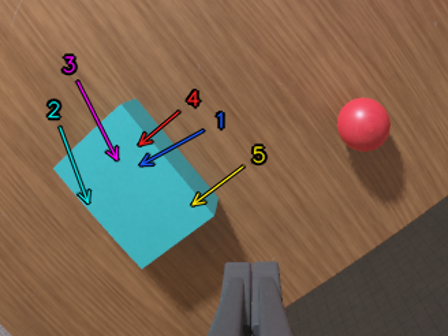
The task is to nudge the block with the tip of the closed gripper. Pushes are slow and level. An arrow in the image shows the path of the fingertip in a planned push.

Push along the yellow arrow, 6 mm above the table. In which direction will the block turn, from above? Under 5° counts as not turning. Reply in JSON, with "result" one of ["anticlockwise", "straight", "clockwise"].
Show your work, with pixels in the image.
The push goes from (243, 166) to (192, 204).
In the image, it goes mostly left.
The center of mass is at (137, 183). Projected to the push's height, it's at (141, 178).
The push's line passes below the center of mass.
Pushing left, below the center of mass, turns it clockwise.
Answer: {"result": "clockwise"}
